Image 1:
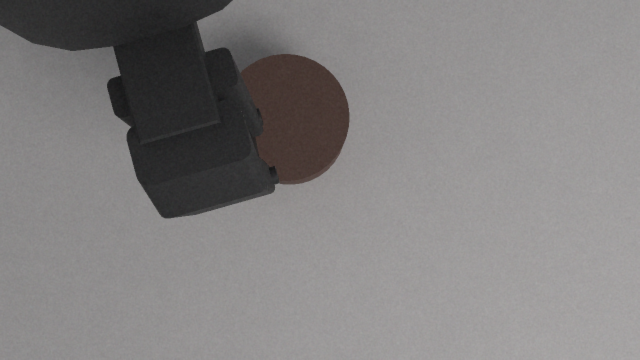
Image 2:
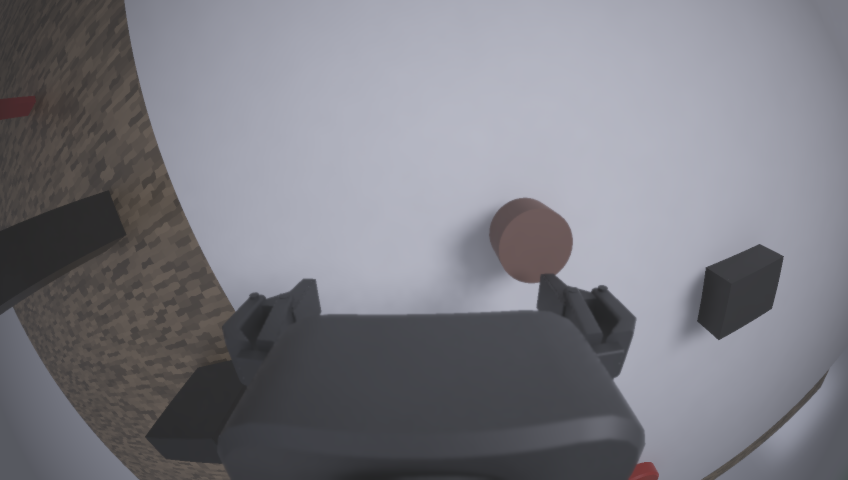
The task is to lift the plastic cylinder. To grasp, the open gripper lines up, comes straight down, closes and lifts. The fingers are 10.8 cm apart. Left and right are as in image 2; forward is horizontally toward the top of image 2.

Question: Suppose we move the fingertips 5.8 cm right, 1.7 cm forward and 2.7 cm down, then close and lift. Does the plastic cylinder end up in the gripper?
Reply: Yes.

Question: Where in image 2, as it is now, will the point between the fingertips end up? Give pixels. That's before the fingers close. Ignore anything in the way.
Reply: [534, 242]

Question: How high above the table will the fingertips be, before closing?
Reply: 1.3 cm

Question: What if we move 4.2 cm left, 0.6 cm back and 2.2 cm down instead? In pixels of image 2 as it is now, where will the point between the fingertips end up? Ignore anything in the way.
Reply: [352, 284]

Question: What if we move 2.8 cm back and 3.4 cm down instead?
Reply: [427, 308]

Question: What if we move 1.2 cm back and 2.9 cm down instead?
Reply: [428, 289]

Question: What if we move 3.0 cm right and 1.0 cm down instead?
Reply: [486, 285]

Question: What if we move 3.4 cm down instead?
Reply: [428, 267]

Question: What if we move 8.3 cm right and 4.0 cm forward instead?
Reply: [601, 216]
